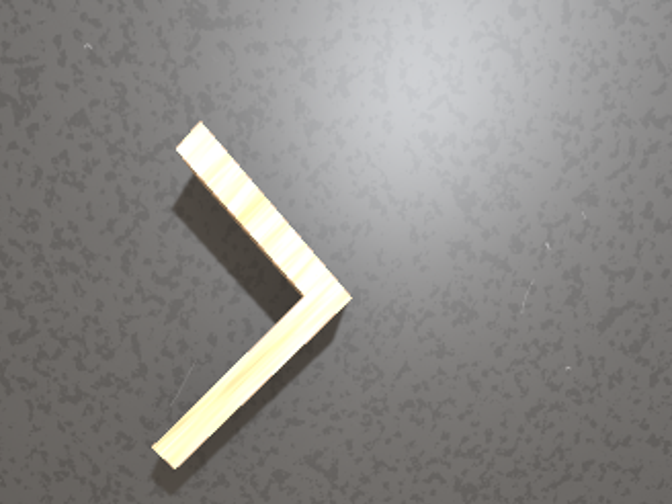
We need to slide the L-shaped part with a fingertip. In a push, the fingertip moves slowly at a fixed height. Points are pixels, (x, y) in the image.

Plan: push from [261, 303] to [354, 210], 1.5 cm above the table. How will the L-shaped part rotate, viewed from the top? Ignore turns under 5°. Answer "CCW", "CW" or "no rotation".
no rotation
